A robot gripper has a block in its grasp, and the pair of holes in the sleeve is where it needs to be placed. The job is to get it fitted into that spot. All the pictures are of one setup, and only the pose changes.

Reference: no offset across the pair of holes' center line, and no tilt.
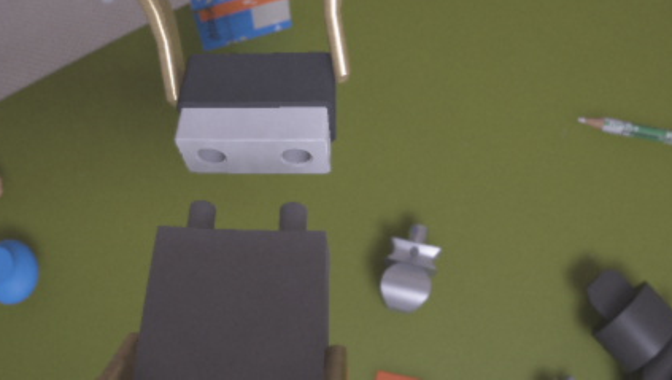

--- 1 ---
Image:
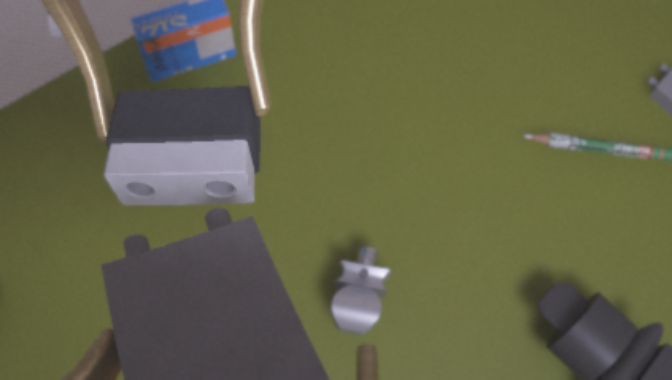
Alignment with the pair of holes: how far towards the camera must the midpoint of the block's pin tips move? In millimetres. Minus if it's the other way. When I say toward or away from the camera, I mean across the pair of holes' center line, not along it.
0.0
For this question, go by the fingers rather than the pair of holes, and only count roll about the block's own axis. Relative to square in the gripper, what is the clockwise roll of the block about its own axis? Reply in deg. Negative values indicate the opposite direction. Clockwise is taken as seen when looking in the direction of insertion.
-2.5
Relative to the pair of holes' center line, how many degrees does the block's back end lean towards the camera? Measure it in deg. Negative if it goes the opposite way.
15.0
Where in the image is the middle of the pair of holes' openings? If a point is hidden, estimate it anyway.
(179, 190)
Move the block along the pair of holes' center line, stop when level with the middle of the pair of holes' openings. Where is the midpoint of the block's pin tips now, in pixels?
(179, 190)

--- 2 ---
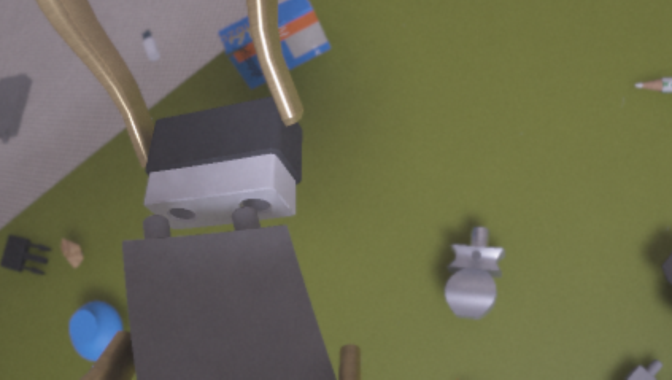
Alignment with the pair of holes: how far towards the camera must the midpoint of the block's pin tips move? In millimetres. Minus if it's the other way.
-7.1
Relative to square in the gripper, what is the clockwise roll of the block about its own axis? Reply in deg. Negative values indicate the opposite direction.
12.5
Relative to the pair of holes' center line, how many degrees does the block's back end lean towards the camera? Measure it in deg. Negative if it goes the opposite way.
9.2
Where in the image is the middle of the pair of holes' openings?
(217, 211)
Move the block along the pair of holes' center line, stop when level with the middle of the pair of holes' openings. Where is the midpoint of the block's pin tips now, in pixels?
(202, 196)

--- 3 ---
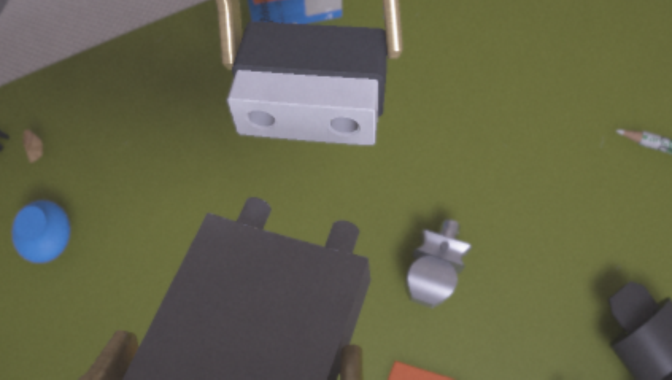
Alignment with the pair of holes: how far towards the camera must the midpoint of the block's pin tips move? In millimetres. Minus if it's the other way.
0.6
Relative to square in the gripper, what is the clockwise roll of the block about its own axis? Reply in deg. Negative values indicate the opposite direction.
-2.5
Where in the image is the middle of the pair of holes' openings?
(301, 123)
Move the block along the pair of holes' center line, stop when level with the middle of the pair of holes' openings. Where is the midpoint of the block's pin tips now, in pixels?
(317, 128)

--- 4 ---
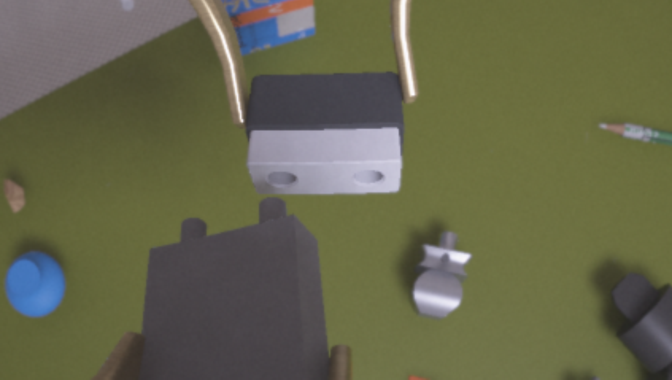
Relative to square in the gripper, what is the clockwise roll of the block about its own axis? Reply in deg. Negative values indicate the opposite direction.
-18.5
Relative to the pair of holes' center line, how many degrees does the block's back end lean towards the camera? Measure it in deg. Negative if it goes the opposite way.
6.6
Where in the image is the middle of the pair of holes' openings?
(325, 179)
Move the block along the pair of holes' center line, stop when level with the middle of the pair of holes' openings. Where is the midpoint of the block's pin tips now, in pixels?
(236, 176)

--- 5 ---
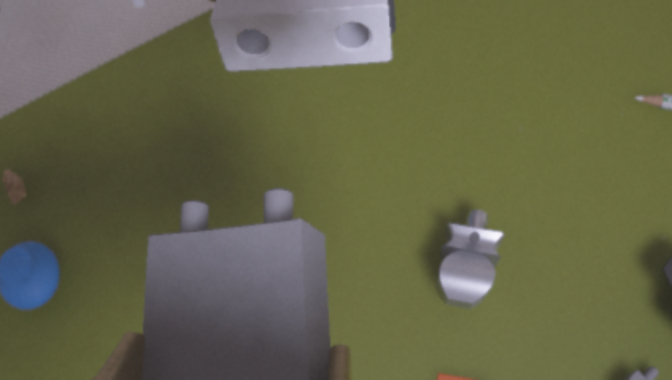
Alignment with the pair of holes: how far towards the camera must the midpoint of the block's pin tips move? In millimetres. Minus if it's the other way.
33.2
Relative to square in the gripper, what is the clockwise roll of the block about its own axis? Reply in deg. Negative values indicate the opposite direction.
-17.1
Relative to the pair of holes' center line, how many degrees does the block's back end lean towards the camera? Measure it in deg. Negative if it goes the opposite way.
-12.1
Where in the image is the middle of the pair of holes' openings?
(301, 40)
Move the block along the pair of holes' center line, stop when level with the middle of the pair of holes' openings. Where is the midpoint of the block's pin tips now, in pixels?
(246, 131)

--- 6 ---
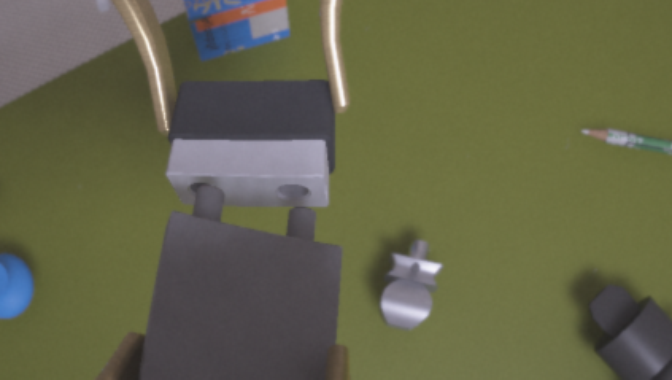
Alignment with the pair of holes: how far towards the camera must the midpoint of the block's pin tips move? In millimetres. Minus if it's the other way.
-4.5
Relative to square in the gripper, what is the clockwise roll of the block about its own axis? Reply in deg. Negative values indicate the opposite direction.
24.1
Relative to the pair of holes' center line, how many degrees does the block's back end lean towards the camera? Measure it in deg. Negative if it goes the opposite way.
-7.5
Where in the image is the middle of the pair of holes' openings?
(248, 192)
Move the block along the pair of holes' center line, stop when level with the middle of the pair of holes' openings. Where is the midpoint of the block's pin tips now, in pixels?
(259, 184)

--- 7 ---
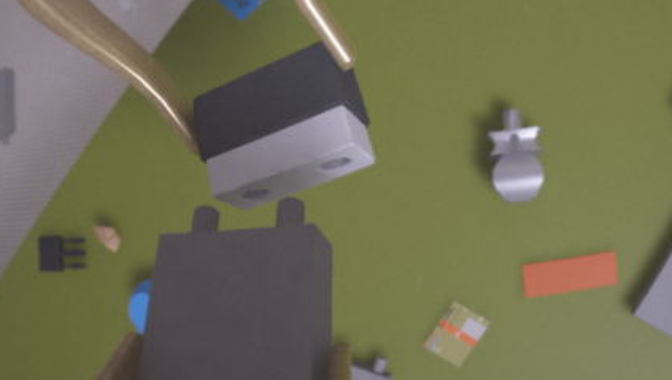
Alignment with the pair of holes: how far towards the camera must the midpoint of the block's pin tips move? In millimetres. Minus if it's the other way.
2.1
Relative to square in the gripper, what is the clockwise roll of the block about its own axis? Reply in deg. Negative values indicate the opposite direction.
-13.6
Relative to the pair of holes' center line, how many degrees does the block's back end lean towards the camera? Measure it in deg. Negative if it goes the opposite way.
8.9
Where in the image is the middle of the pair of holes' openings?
(294, 181)
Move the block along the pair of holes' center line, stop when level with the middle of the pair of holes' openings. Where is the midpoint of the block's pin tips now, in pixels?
(245, 193)
